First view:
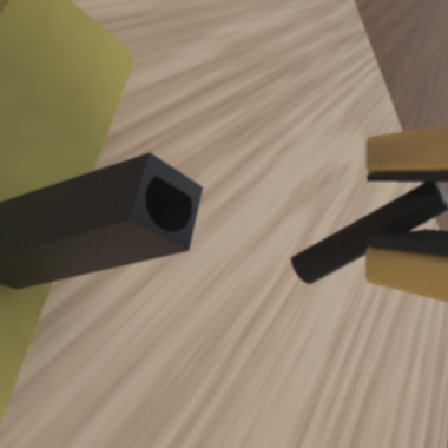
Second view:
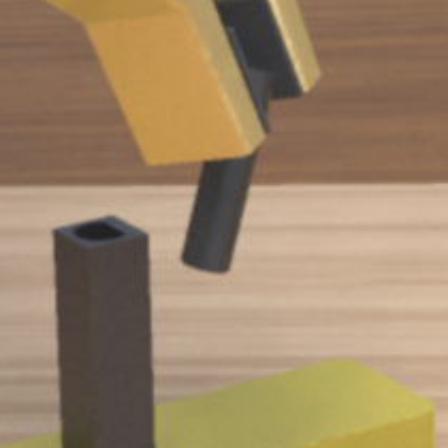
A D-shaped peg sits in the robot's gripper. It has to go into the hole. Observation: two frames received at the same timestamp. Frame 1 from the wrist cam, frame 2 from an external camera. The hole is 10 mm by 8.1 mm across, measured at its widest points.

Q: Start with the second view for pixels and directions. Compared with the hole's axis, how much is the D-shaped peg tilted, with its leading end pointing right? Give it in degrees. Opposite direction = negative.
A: -15
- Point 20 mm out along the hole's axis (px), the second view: (96, 123)
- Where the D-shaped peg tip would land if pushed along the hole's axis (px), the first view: (287, 269)
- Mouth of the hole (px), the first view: (169, 202)
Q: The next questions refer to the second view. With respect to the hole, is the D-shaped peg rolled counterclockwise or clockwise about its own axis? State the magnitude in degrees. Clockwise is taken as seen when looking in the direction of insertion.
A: Counterclockwise, 28°
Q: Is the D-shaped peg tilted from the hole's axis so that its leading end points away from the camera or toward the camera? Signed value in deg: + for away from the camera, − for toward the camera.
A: -10
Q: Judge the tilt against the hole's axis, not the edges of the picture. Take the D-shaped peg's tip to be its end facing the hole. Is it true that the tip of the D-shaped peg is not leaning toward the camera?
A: No
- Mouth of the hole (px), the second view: (100, 231)
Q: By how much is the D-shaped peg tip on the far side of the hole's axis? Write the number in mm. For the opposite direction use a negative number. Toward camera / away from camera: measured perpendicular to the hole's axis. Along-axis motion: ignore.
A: -29
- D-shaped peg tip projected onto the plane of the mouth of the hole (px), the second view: (204, 287)
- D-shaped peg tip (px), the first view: (300, 266)
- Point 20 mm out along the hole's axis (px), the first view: (268, 175)
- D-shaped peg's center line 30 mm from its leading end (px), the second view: (245, 95)
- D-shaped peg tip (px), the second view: (204, 267)
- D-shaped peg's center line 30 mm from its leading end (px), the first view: (420, 200)
